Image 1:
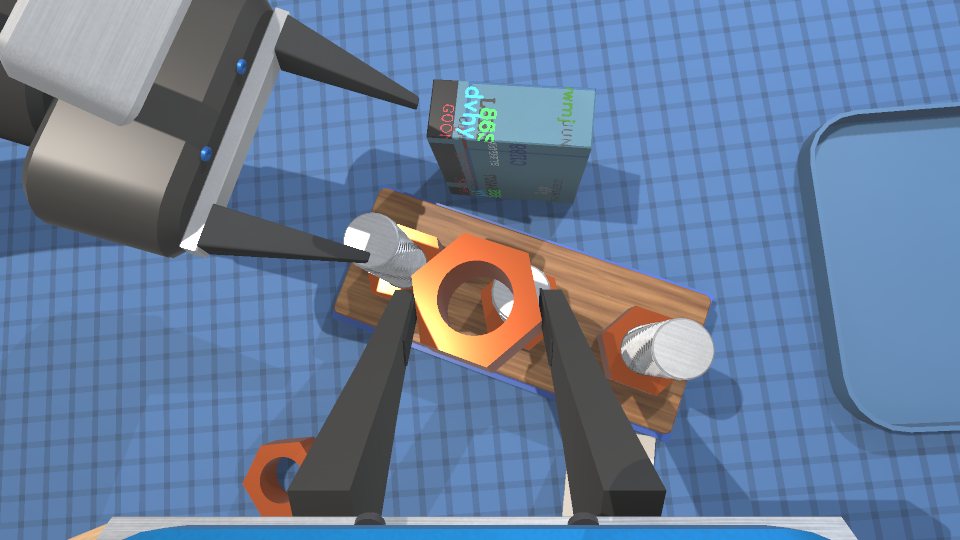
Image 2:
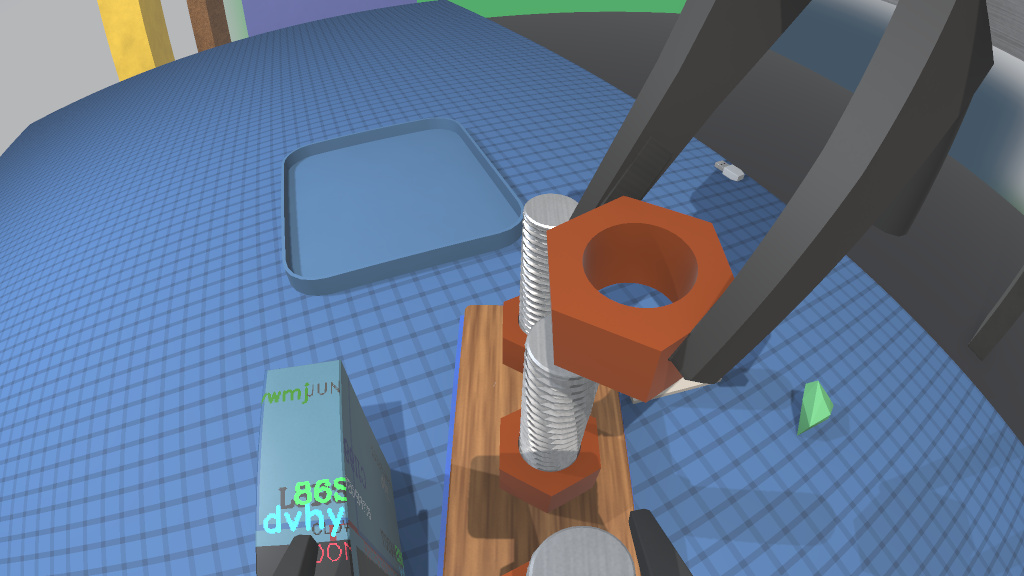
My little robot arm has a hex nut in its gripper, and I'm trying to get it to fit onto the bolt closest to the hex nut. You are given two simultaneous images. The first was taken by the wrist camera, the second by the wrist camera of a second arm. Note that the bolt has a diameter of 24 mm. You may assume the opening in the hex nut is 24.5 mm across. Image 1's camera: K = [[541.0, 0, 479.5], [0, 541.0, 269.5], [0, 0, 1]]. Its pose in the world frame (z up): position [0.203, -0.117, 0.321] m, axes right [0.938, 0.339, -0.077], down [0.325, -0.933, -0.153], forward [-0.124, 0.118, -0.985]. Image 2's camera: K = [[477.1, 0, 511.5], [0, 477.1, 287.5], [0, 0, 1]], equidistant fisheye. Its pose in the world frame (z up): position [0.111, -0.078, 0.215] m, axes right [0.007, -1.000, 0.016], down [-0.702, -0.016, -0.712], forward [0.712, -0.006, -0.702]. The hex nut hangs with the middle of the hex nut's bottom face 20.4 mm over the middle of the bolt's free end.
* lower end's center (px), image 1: [482, 310]
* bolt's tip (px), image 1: [521, 292]
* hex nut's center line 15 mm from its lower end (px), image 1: [477, 301]
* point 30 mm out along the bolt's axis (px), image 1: [521, 282]
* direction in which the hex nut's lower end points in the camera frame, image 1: [0.11, 0.28, 0.95]
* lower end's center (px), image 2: [631, 320]
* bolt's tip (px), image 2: [567, 342]
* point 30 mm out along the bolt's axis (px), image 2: [579, 262]
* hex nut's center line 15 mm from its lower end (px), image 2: [638, 279]
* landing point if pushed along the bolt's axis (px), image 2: [616, 370]
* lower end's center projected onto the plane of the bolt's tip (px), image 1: [485, 314]
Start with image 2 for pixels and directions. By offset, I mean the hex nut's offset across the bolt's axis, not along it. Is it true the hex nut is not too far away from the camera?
Yes
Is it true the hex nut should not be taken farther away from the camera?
No
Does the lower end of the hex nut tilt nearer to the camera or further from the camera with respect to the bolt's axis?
further
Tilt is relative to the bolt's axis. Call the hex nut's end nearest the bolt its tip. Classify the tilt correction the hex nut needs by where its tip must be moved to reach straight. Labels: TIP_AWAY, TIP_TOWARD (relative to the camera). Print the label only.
TIP_TOWARD
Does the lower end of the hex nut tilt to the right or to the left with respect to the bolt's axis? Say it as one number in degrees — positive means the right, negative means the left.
4.7
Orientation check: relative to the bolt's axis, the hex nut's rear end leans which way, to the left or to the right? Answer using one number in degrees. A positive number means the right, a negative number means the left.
-4.7
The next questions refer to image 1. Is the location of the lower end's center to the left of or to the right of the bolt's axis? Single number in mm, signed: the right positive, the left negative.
-13.8
